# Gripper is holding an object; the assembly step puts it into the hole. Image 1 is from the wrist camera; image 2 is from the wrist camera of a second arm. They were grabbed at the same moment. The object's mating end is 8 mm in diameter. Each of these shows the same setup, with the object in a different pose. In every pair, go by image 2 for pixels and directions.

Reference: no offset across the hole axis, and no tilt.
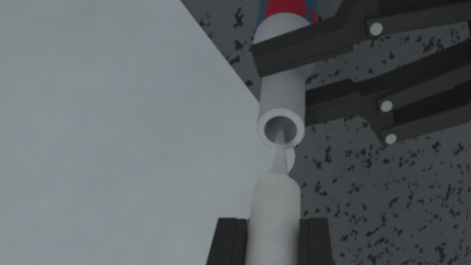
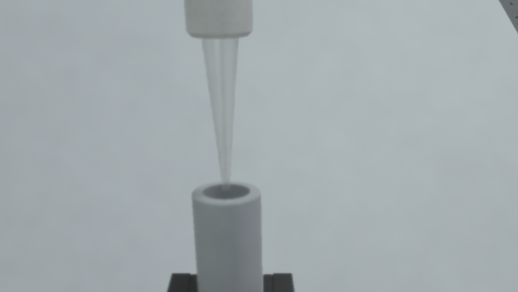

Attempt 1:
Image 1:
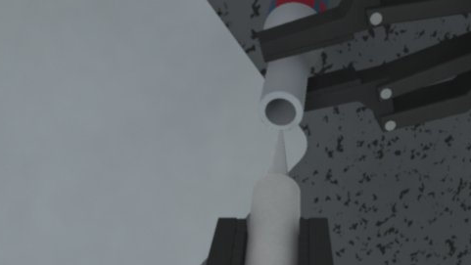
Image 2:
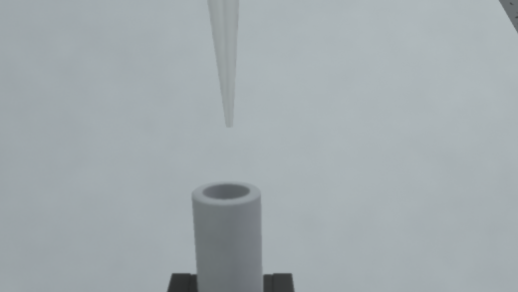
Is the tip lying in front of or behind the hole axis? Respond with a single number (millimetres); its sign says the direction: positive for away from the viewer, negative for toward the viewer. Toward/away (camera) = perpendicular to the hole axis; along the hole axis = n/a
-1.9

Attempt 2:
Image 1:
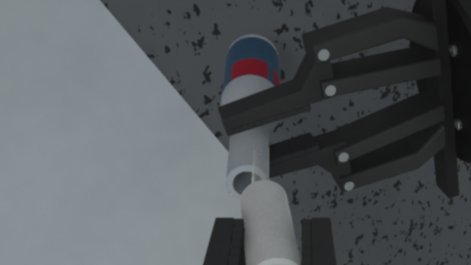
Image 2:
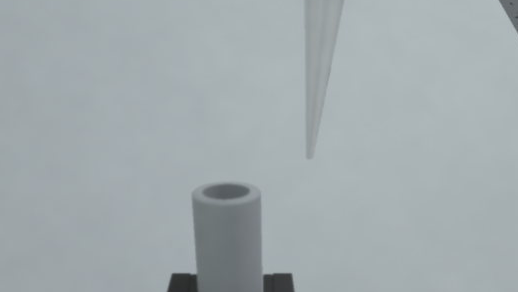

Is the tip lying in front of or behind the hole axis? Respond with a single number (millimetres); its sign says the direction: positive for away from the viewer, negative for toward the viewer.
-8.3

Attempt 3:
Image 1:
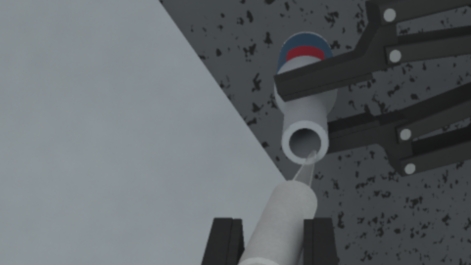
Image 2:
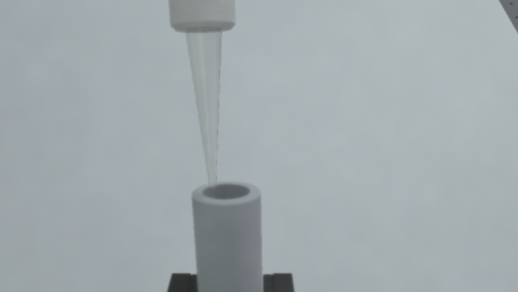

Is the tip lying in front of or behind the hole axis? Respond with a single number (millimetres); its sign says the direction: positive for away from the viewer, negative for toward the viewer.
-2.4

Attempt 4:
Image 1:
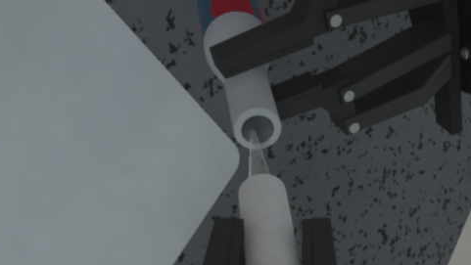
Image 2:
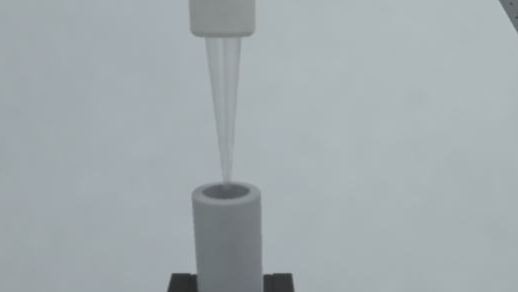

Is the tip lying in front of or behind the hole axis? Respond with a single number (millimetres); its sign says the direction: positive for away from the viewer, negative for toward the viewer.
1.8

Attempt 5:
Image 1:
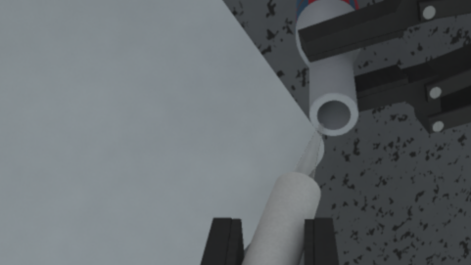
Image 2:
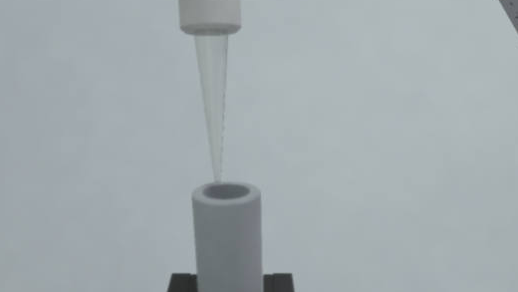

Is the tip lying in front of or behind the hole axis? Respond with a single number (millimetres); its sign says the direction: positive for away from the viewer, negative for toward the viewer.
4.8
